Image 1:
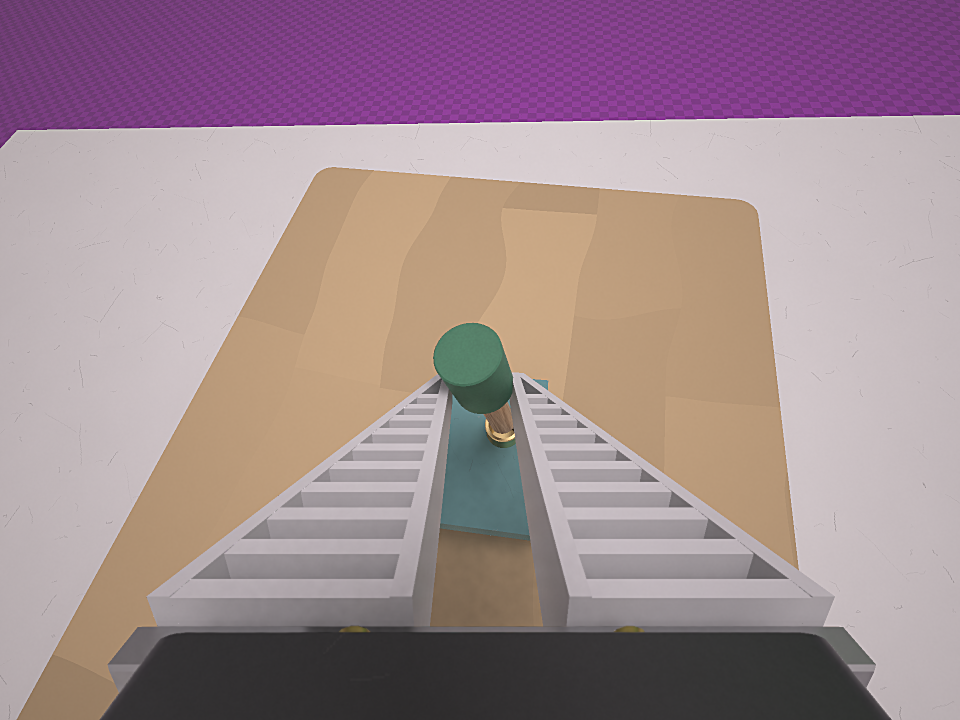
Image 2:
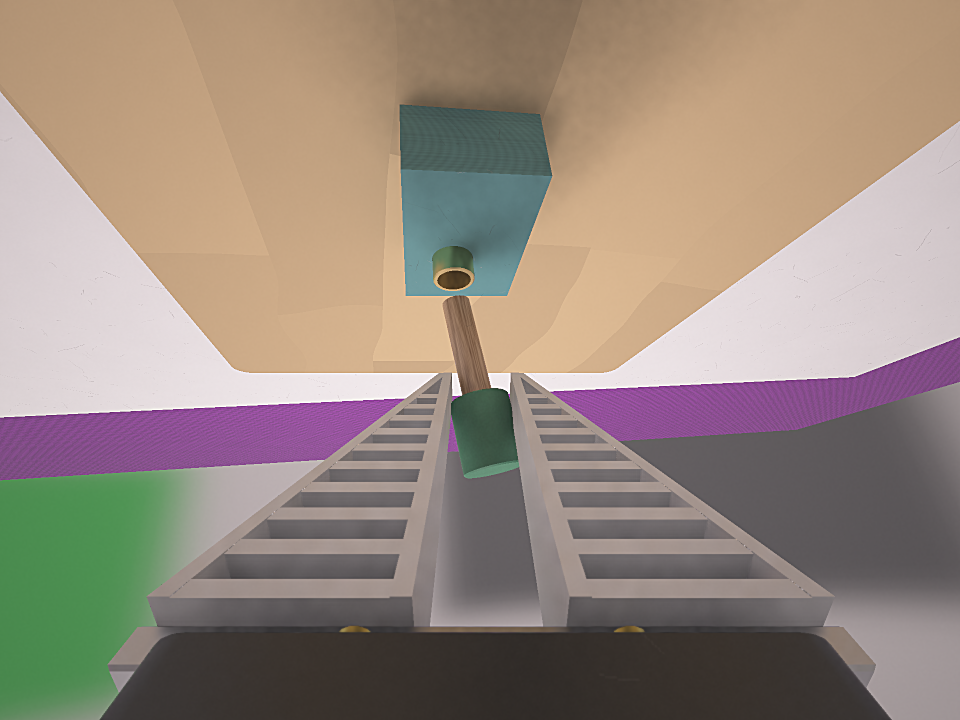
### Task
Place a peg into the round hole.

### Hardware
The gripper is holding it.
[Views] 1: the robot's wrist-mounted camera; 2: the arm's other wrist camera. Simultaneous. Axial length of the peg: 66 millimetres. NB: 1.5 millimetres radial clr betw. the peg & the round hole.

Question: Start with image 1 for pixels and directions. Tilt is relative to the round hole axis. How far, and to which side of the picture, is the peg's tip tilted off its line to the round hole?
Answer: 8.0° to the right

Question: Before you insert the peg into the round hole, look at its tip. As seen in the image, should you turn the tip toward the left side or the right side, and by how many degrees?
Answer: The left side, 8.0 degrees

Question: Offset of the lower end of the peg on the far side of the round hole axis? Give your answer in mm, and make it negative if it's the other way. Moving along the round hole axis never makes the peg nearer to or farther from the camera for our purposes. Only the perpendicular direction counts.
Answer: -3.2

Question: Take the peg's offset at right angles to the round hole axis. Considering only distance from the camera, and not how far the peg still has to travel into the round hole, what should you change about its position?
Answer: Move it farther from the camera
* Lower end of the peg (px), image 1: (502, 421)
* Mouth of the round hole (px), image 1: (503, 423)
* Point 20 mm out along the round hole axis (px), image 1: (502, 408)
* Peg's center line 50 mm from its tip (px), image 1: (478, 374)
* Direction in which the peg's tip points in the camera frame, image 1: [0.22, 0.44, 0.87]
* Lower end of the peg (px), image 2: (455, 303)
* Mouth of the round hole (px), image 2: (454, 280)
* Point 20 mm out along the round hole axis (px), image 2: (457, 323)
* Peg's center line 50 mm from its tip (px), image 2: (484, 424)
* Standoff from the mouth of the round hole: 12.7 mm
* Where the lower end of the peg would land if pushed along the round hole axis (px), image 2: (453, 275)
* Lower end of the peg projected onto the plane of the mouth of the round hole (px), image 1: (503, 430)
